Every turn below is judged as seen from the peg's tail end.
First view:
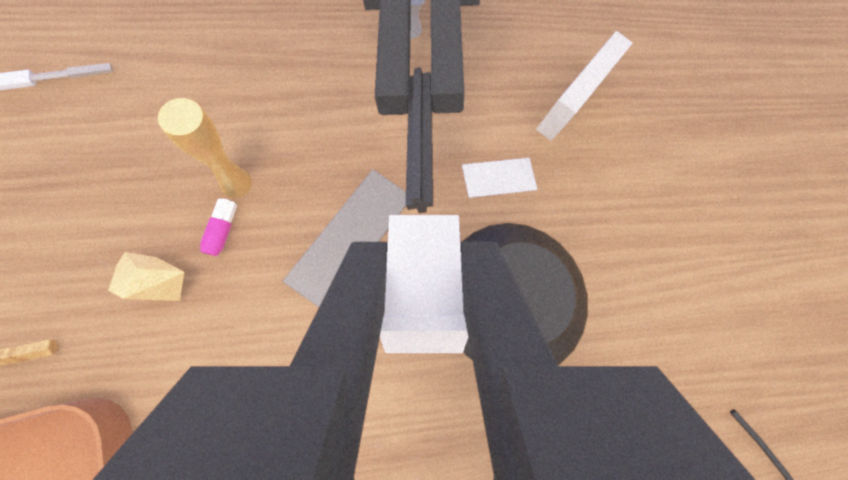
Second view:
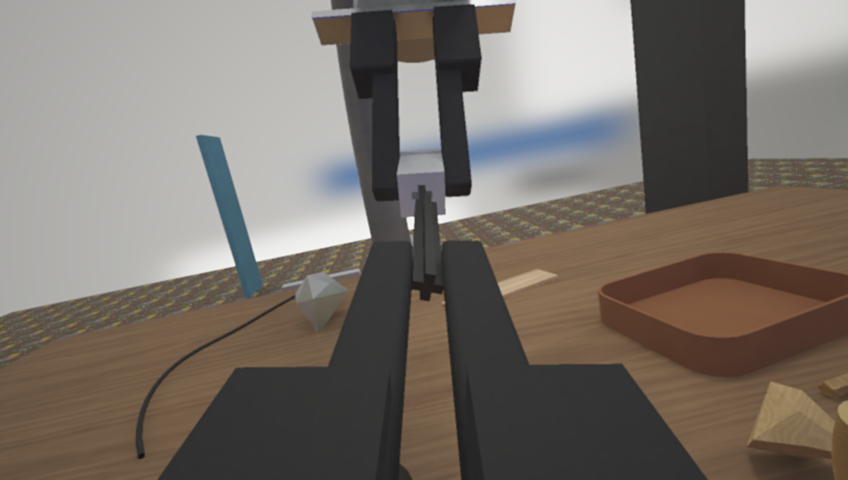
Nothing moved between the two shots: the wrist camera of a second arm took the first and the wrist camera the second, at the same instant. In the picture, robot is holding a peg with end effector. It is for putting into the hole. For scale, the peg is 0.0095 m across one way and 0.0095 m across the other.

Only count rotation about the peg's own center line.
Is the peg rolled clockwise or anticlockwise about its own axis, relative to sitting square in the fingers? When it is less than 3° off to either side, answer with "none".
clockwise
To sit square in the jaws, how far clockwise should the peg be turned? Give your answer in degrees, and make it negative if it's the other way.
-12
